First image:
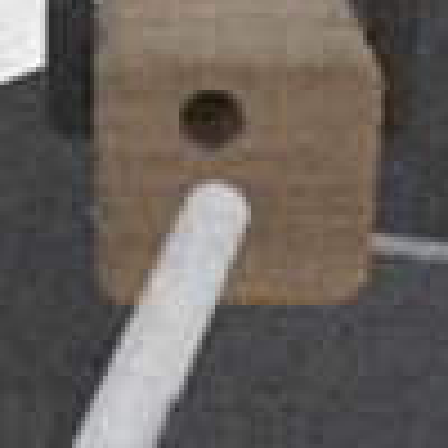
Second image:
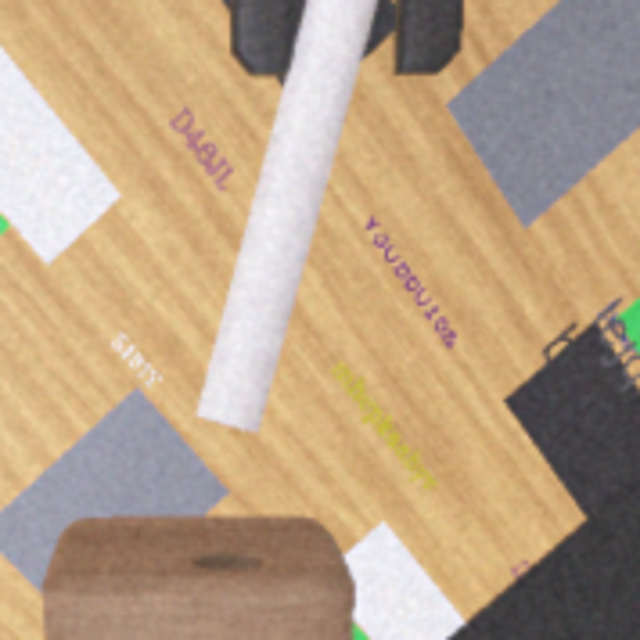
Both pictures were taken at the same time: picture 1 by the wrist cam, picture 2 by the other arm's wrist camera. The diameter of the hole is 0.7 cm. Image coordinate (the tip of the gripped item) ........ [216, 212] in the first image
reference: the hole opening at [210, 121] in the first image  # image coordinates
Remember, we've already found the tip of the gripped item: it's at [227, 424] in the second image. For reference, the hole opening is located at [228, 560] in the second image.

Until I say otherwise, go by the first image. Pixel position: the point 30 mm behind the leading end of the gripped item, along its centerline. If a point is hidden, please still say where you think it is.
[144, 381]
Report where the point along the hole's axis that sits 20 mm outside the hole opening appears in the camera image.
[222, 191]
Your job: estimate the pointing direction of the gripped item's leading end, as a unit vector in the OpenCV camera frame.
[0.27, -0.59, 0.76]
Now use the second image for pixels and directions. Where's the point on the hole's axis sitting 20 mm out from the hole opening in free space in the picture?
[229, 355]
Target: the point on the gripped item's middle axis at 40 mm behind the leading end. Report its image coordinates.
[339, 9]
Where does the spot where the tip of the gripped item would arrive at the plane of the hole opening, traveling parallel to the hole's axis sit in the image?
[226, 548]
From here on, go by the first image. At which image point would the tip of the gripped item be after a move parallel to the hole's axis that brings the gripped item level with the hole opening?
[209, 166]
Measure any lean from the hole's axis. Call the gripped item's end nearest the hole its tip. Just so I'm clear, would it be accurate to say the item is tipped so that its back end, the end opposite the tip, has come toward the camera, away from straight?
No
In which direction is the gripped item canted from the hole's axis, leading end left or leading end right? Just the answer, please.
Right
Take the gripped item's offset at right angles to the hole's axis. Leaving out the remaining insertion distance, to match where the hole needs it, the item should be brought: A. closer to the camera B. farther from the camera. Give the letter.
A
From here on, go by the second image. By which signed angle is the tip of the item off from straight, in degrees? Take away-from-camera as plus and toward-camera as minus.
-9°
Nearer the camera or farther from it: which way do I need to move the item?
Nearer the camera.
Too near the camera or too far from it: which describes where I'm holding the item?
Too far from it.
